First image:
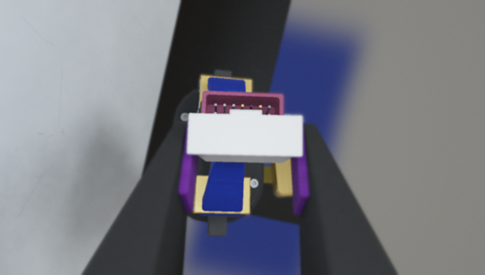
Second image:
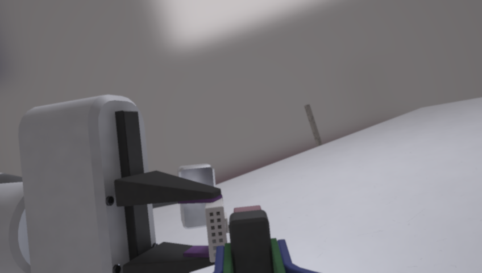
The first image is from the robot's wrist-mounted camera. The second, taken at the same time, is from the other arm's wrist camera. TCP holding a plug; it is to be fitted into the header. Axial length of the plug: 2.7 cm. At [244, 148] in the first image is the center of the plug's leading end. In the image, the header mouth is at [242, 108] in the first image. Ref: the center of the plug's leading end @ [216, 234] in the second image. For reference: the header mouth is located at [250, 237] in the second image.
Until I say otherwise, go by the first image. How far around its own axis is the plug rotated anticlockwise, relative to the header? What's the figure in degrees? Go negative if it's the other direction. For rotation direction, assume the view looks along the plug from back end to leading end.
0
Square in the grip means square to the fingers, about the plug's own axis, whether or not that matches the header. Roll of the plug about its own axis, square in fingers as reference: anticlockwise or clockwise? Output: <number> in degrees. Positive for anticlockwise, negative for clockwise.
0
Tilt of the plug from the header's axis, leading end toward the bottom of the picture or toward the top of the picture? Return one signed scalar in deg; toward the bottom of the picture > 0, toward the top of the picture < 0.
-4
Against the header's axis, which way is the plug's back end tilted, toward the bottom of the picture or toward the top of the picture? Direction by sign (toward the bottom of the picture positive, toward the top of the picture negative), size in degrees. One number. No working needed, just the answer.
4
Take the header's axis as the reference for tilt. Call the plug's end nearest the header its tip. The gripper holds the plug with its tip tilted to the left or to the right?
The tip is tilted to the right.
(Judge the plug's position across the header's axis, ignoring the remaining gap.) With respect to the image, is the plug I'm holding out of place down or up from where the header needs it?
down
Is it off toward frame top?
No
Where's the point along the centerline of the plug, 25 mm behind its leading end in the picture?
[245, 135]
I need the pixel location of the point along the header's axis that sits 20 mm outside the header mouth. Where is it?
[247, 87]
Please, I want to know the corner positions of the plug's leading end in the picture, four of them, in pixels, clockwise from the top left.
[205, 133], [284, 134], [284, 163], [204, 161]
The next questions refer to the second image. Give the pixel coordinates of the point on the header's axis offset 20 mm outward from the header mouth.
[248, 223]
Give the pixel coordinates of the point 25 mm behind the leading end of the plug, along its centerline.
[216, 221]
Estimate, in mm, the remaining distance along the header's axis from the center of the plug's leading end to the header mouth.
7 mm
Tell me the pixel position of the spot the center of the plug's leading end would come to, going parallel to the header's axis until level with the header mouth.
[215, 239]
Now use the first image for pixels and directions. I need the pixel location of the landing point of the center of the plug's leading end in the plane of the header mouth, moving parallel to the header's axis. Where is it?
[243, 152]
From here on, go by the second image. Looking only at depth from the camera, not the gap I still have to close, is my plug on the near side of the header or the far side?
It's on the far side.
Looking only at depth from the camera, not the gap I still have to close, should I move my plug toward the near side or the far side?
Toward the near side.
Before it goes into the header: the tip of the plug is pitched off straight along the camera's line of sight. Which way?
Toward the lens
